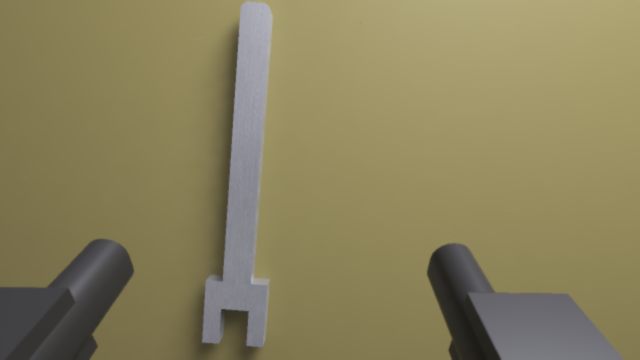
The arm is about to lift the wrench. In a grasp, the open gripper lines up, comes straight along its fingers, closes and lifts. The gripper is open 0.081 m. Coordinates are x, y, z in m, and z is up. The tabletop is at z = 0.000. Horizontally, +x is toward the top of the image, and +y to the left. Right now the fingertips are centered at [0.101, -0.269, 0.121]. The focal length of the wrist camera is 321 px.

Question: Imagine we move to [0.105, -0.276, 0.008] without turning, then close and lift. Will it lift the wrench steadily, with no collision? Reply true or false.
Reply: false

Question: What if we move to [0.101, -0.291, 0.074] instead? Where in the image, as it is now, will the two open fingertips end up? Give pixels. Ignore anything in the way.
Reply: [249, 223] and [441, 226]

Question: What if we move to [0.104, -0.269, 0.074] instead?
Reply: [197, 216] and [390, 219]

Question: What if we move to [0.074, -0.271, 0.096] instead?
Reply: [182, 310] and [407, 312]

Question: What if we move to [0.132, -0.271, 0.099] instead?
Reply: [174, 148] and [414, 151]

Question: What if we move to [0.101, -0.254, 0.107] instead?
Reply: [109, 245] and [364, 248]
